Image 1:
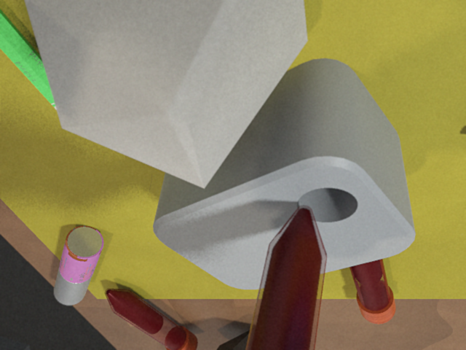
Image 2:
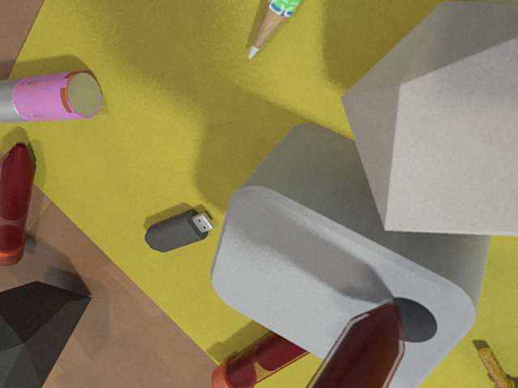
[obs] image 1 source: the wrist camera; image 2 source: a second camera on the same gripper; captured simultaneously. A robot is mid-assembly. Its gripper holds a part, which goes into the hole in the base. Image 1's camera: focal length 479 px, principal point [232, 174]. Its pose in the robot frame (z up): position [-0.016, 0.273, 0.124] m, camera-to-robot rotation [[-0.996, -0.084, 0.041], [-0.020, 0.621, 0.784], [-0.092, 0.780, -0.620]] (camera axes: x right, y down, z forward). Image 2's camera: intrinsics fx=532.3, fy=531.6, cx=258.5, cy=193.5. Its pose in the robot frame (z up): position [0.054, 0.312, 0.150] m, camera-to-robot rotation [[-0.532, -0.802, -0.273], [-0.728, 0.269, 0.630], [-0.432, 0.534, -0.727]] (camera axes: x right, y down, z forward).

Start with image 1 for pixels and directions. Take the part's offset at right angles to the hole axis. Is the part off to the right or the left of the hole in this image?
The left
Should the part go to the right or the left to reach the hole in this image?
The right
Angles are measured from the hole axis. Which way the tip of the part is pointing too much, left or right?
It points too much to the right.
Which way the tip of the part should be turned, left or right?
It should be turned to the left.
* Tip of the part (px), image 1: [304, 209]
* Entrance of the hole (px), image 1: [327, 205]
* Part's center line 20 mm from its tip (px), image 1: [294, 271]
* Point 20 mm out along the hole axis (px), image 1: [329, 268]
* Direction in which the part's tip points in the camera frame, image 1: [0.23, -0.77, 0.59]
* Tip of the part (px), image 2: [392, 307]
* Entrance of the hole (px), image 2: [405, 320]
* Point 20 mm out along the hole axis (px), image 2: [387, 375]
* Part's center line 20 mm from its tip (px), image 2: [366, 354]
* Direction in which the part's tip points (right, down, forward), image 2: [0.52, -0.42, 0.75]
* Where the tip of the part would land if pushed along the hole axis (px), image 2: [394, 303]
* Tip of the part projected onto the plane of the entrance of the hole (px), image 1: [304, 204]
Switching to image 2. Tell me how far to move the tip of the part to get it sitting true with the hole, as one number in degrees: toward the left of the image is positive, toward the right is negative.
6°
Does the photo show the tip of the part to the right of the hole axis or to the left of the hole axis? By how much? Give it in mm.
Left, 4.3 mm
